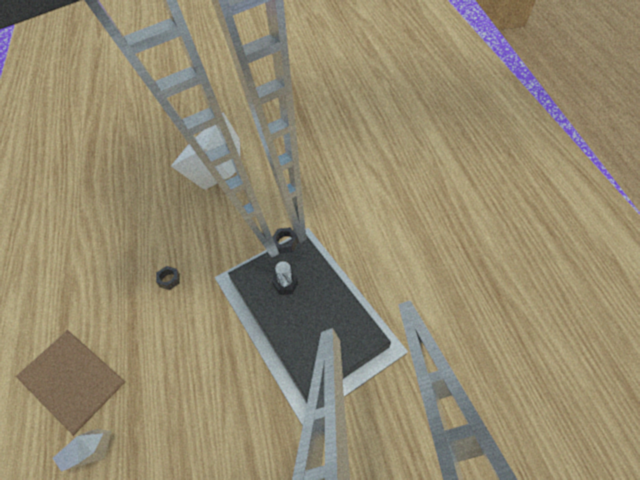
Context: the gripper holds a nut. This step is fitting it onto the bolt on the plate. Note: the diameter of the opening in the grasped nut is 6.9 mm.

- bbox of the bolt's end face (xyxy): [275, 261, 289, 273]
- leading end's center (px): x=286, y=243
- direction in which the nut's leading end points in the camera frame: [0.10, 0.53, 0.84]
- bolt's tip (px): x=282, y=267
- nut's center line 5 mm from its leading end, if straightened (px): x=285, y=236
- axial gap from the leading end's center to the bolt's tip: 0.6 mm
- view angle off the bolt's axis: 31.7°

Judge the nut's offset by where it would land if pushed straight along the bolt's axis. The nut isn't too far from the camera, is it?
Yes, it is.
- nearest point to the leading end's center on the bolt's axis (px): x=282, y=266
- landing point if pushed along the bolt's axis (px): x=286, y=244
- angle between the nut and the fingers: 11.9°
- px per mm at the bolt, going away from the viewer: 2.1
